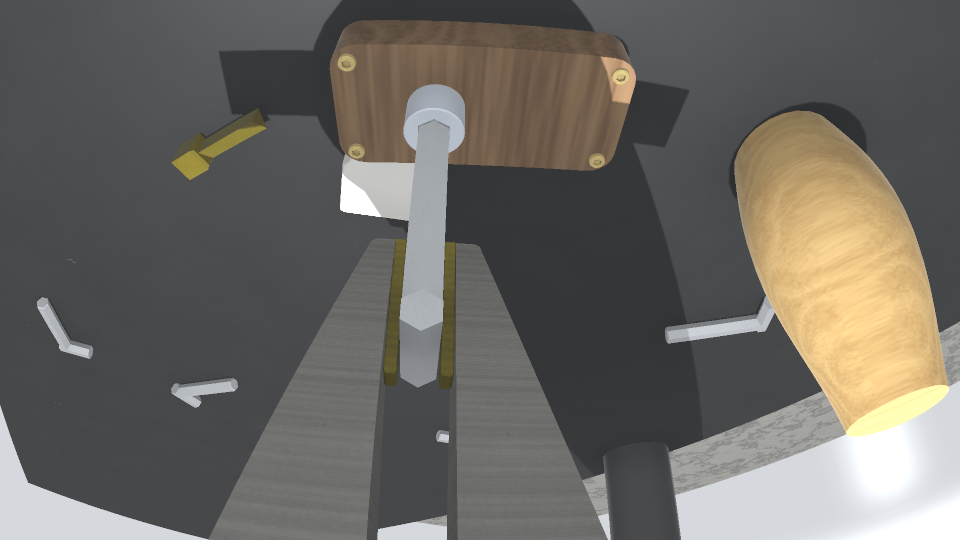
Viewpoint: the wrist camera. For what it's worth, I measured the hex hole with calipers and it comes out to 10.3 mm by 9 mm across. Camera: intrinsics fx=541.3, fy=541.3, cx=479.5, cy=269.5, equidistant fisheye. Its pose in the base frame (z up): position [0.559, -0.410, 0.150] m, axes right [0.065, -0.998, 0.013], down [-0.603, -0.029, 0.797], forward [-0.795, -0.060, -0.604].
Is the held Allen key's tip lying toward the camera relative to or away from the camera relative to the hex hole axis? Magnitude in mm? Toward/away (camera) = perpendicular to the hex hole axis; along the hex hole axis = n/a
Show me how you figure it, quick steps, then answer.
Tip at x=433, y=133, hex hole at x=433, y=133
Gap along the axis ≈ 6.1 mm
Pushed straight in, it lands at x=434, y=119
Its miss has a component of 13.9 px toward the camera
Scale that way ≈ 2.78 px/mm
Offset = 13.9 / 2.78 = 5.0 mm
Answer: 5.0 mm toward
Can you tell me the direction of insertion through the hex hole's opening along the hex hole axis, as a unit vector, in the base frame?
[0.00, 0.00, -1.00]
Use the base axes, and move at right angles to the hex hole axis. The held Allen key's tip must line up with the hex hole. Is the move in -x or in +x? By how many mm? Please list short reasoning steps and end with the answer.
Move right ≈ 0.1 mm, along [-0.05, -1.00, 0.00]
Move away from the camera ≈ 5.0 mm, along [-1.00, 0.05, 0.00]
x: 0.1 × -0.05 + 5.0 × -1.0 = -5.0 mm
Answer: 5.0 mm -x
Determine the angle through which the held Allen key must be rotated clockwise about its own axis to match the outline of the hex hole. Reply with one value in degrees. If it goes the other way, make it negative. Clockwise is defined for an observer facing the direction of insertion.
-3
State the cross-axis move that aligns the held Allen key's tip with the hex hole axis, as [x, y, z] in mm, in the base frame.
[-5.0, 0.2, 0.0]
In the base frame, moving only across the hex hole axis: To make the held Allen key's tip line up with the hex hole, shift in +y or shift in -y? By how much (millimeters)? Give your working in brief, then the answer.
Move right ≈ 0.1 mm, along [-0.05, -1.00, 0.00]
Move away from the camera ≈ 5.0 mm, along [-1.00, 0.05, 0.00]
y: 0.1 × -1.0 + 5.0 × 0.05 = 0.2 mm
Answer: 0.2 mm +y
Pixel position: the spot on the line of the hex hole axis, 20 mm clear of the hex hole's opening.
x=430, y=181
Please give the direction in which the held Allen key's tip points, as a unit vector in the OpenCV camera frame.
[-0.01, -0.80, 0.60]
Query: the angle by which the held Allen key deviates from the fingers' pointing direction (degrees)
0
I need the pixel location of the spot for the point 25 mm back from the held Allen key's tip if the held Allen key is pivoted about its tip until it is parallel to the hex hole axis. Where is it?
x=428, y=198
